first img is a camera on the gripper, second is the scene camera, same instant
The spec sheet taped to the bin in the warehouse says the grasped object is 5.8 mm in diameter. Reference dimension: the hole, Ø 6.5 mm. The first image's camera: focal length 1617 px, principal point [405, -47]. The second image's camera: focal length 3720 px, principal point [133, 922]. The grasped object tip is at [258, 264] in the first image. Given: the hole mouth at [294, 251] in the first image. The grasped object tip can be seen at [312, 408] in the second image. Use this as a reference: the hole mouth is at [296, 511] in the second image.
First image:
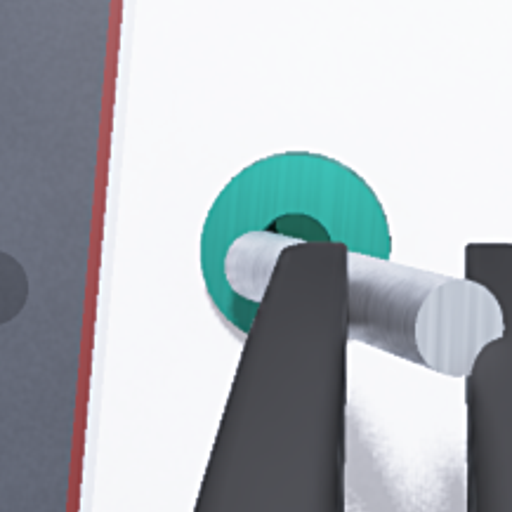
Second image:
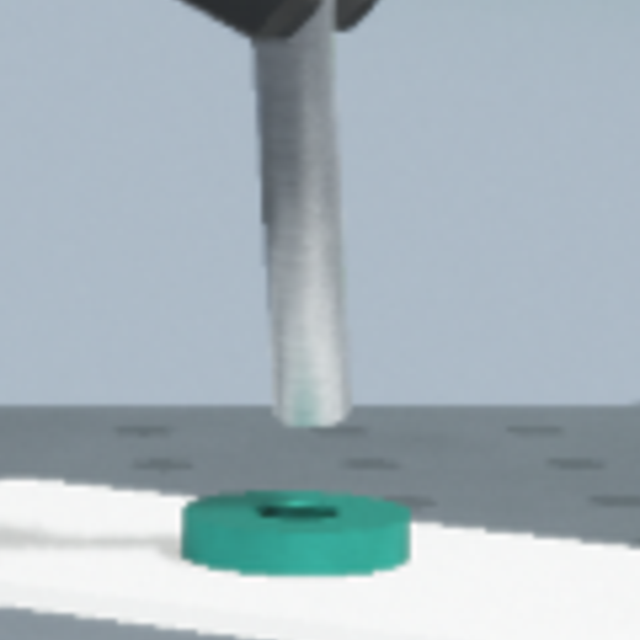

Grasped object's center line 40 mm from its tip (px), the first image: [436, 320]
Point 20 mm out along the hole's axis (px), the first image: [277, 293]
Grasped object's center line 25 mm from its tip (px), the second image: [296, 101]
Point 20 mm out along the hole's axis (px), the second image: [303, 242]
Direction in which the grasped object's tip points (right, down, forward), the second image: [0.08, 0.79, 0.61]
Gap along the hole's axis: 7.4 mm
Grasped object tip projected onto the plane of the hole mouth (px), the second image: [310, 505]
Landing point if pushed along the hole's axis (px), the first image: [265, 250]
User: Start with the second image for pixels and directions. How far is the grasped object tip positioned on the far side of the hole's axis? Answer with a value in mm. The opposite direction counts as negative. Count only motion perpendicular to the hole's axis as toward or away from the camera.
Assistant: 2.5
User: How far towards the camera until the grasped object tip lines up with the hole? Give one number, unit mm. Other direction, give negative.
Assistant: 2.5
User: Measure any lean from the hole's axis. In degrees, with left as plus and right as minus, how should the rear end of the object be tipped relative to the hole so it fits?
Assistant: -4°
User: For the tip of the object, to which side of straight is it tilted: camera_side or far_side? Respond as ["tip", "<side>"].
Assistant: ["tip", "far_side"]
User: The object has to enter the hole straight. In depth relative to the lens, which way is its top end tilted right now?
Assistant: Toward the lens
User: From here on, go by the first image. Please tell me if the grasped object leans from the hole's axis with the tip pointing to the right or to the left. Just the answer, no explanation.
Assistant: Left
